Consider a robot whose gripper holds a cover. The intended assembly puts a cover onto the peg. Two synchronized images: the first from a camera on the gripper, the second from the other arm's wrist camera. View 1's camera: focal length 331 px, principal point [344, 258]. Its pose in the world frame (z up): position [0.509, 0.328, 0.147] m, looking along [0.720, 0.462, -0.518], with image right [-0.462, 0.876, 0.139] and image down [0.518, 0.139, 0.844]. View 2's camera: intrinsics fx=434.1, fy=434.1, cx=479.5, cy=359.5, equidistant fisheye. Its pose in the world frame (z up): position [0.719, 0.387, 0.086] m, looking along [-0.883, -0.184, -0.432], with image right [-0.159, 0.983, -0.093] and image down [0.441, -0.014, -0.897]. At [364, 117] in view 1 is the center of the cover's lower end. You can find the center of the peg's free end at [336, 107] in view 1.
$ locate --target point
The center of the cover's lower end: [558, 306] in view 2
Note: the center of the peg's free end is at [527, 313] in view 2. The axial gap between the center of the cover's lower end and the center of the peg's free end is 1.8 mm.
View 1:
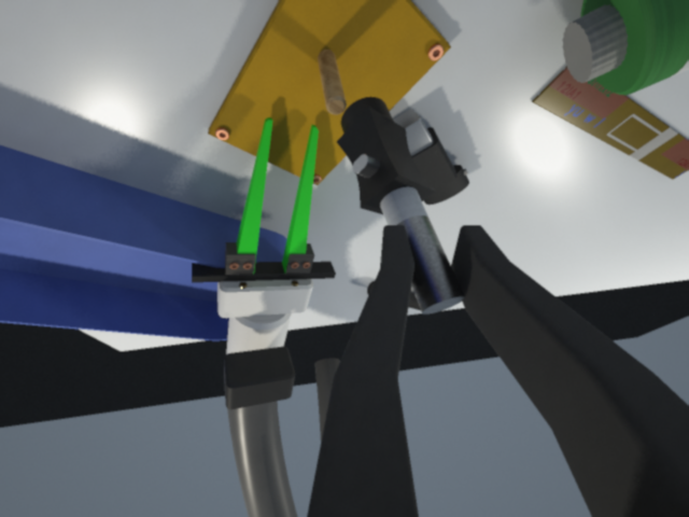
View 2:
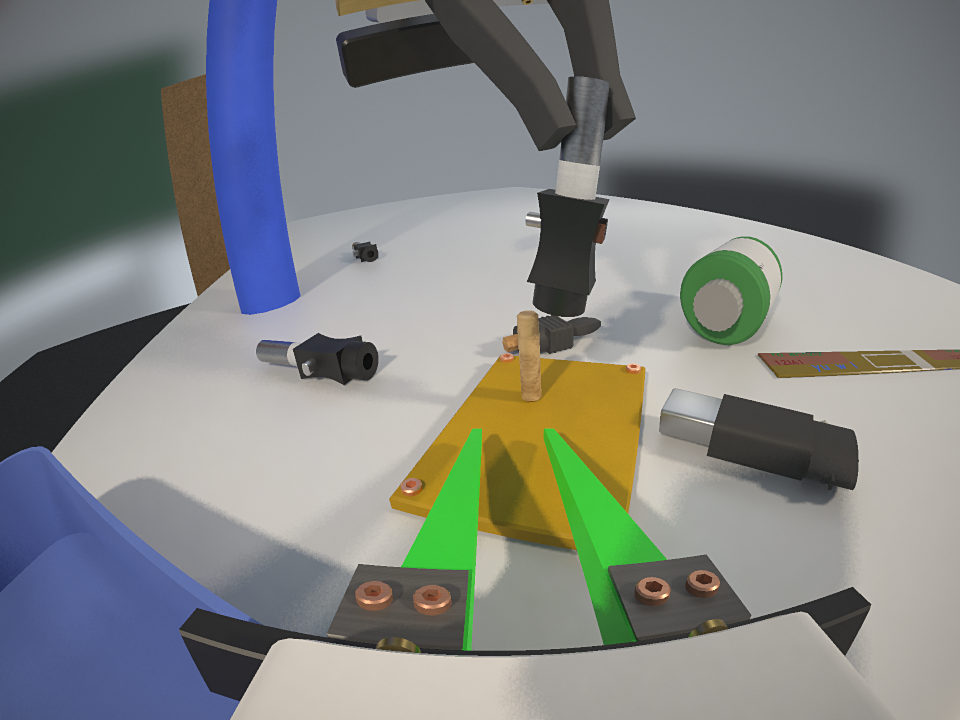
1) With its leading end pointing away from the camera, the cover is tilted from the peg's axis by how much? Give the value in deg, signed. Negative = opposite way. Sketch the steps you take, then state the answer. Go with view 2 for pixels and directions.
If it were straight, the cover would be seen about 71° from end-on
It's seen about 69° from end-on
Its tail end leans 71 - 69 = 2° towards the camera, so its leading end points away from the camera
Answer: 2

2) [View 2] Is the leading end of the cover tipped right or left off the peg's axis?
left
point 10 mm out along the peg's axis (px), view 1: [340, 123]
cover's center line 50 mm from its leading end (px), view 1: [408, 223]
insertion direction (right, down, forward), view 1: [-0.14, -0.84, 0.52]
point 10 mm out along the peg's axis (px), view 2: [525, 286]
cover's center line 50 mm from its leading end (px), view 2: [578, 167]
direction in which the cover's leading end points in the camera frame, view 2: [-0.08, 0.87, 0.49]
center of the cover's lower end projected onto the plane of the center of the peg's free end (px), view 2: [558, 311]
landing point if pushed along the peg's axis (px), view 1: [363, 114]

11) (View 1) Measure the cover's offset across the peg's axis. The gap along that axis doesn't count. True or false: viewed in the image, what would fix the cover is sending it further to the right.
False
